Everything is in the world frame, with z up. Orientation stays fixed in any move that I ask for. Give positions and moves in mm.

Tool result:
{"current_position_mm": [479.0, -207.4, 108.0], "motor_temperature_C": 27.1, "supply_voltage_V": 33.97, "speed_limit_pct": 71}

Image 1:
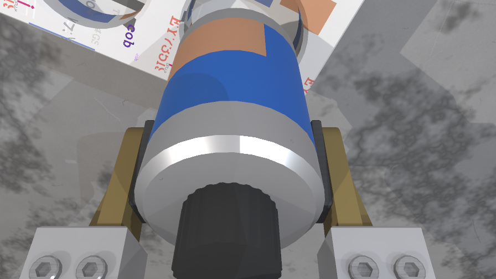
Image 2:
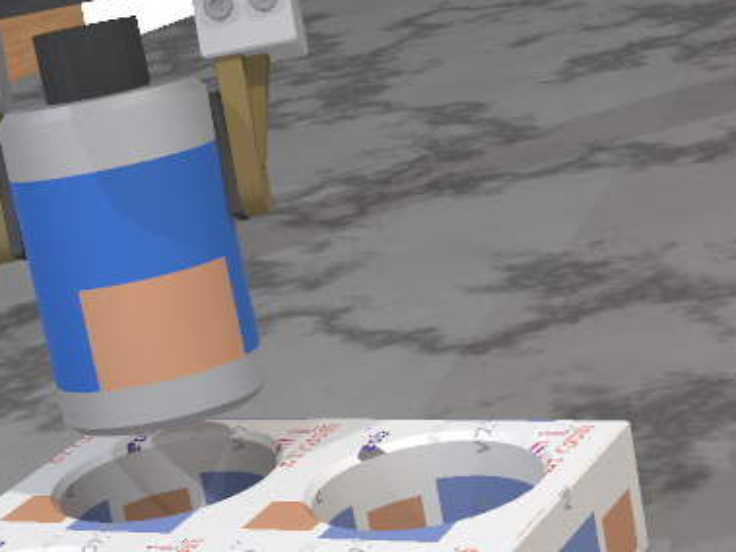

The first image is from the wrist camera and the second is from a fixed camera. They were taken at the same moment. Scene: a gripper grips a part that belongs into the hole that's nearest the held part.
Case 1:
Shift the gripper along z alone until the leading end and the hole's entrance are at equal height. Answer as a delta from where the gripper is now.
[0.0, 0.0, -10.1]
